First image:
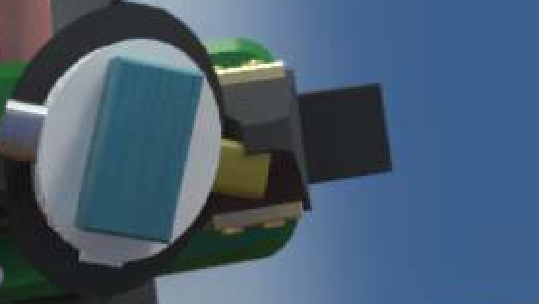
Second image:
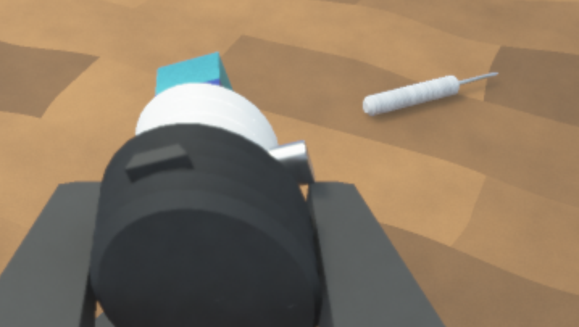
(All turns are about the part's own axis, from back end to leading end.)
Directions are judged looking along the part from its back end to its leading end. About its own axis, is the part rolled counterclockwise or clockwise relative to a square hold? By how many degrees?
Counterclockwise, 18.2°
